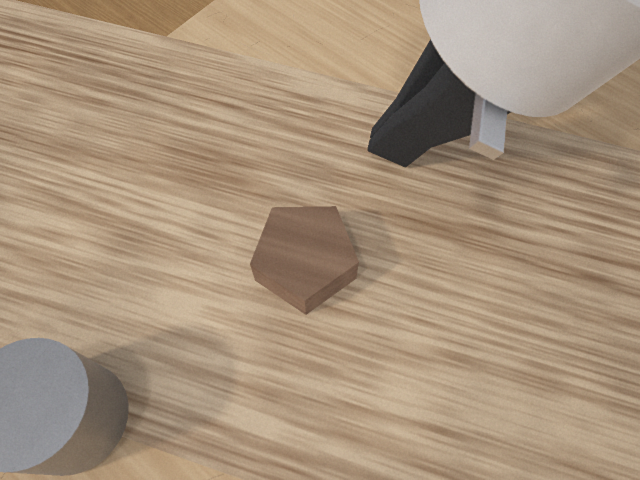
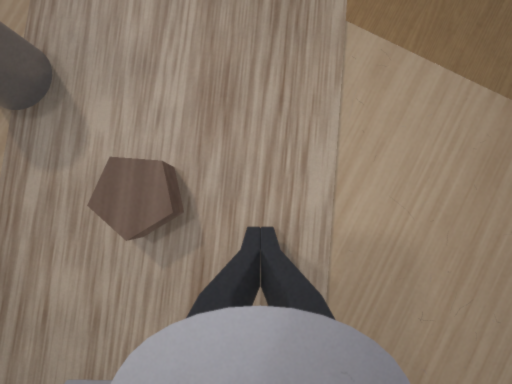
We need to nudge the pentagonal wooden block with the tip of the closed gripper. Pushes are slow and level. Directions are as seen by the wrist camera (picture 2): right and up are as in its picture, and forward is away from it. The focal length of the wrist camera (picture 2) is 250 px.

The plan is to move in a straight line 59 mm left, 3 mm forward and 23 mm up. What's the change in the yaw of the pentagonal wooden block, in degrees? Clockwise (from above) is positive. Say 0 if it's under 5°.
0
